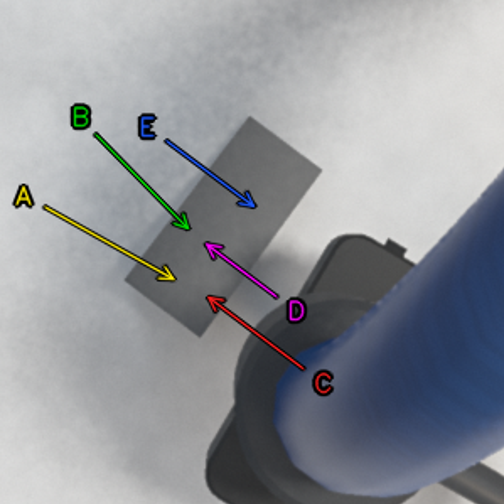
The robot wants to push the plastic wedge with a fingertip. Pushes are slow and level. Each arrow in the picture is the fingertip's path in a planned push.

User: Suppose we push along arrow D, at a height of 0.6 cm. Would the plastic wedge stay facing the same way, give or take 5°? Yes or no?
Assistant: Yes
